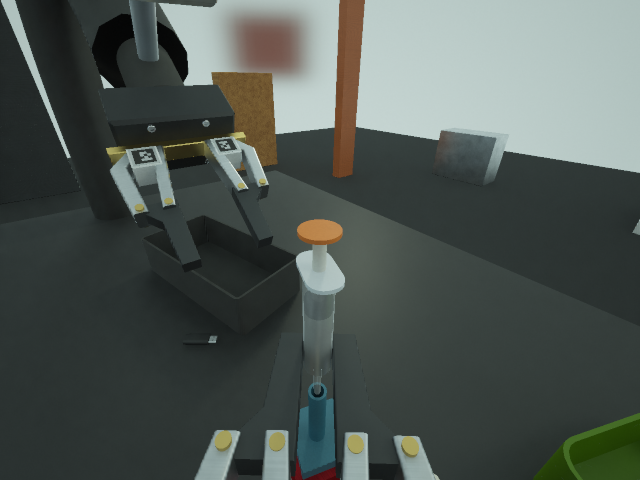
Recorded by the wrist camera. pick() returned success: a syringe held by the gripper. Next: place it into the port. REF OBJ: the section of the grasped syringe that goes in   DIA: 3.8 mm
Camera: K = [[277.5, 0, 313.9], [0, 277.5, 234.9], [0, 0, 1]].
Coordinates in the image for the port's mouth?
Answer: (317, 391)
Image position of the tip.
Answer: (317, 391)
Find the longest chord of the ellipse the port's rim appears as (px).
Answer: 13
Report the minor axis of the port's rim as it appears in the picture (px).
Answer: 13
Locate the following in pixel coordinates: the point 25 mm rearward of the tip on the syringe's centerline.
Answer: (317, 355)
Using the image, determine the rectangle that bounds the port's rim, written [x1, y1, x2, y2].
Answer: [310, 384, 324, 397]
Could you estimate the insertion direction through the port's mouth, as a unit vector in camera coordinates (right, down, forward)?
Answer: [-0.01, 0.87, 0.49]
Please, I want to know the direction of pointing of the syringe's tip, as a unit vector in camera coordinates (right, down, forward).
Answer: [-0.01, 0.87, 0.49]
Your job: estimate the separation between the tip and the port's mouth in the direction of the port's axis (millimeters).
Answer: 1.8
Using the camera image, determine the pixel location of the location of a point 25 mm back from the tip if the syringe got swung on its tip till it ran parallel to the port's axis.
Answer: (317, 355)
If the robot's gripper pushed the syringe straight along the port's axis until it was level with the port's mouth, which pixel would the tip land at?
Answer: (317, 393)
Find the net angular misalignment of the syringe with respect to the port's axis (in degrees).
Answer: 0
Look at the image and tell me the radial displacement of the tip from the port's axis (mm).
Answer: 1.3
